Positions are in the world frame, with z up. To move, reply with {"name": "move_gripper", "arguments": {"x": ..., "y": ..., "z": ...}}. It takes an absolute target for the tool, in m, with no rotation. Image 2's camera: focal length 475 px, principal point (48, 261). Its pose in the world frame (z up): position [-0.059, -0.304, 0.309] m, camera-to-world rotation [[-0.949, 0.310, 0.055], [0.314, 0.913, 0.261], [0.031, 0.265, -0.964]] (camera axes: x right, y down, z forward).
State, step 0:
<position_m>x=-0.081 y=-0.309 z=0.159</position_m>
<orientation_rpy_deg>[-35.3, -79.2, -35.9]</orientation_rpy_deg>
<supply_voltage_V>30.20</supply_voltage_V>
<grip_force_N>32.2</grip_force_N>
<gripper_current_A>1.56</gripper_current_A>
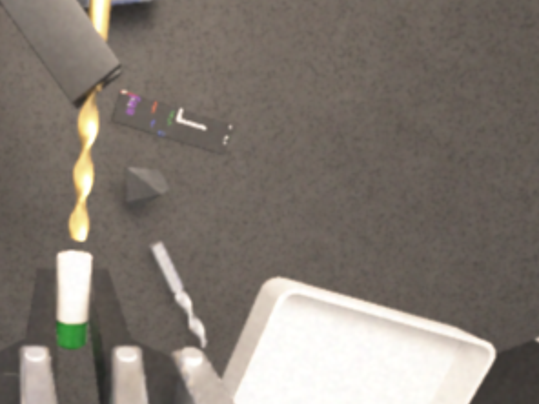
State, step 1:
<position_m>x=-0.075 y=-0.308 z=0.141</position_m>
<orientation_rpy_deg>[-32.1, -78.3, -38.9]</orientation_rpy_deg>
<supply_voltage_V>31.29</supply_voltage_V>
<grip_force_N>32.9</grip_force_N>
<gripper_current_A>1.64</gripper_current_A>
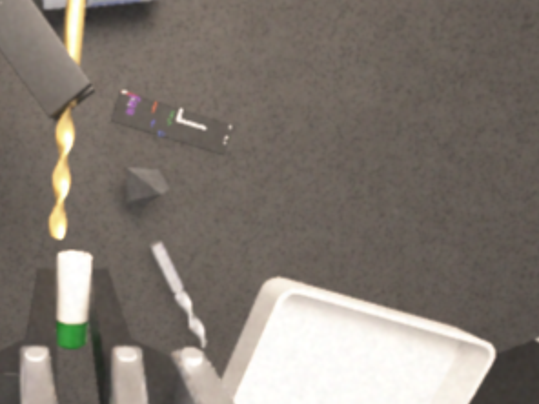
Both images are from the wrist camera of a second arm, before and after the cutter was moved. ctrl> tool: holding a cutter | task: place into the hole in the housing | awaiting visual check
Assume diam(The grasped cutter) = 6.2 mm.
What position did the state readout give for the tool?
x=-0.075 y=-0.308 z=0.141
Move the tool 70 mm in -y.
{"name": "move_gripper", "arguments": {"x": -0.075, "y": -0.378, "z": 0.141}}
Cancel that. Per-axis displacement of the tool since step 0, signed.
x=0.006 y=0.001 z=-0.018
